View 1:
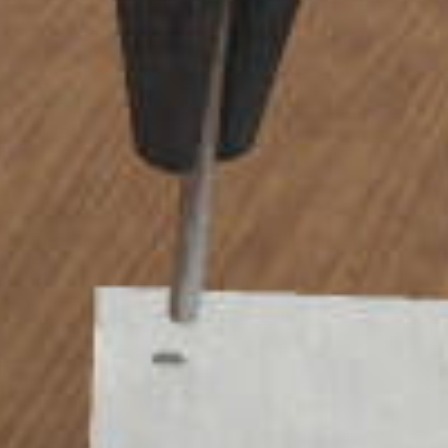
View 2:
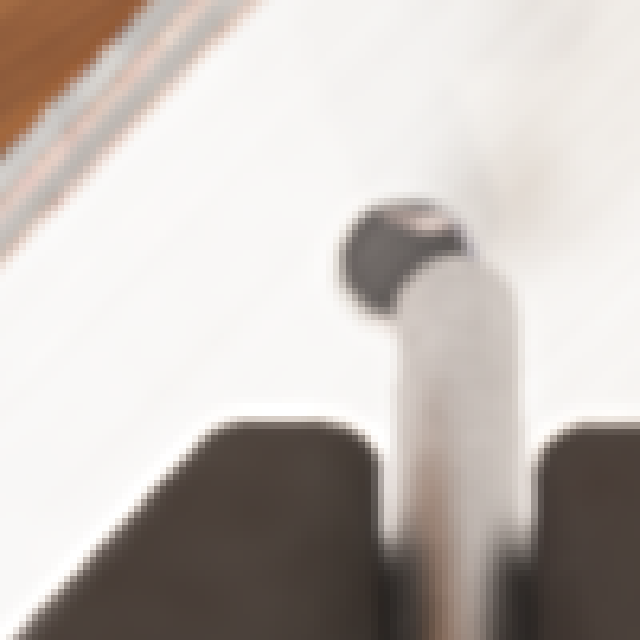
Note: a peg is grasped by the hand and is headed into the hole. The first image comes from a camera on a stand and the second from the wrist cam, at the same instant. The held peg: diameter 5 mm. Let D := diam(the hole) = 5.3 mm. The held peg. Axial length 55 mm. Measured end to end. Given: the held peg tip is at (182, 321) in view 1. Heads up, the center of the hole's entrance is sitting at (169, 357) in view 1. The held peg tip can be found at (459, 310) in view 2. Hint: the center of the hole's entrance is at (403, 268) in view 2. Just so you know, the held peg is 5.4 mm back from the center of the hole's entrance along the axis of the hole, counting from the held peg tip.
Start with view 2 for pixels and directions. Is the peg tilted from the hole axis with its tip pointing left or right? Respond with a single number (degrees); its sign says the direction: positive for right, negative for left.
-3
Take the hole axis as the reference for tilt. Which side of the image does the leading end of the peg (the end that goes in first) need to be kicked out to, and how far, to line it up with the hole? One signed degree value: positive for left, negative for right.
-3°
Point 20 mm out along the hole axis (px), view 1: (176, 239)
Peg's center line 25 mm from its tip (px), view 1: (197, 170)
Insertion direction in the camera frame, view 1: [0.00, 0.88, 0.47]
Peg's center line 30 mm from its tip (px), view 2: (457, 597)
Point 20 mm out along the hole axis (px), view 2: (367, 440)
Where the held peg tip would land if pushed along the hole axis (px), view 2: (466, 267)
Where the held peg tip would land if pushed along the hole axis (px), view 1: (180, 352)
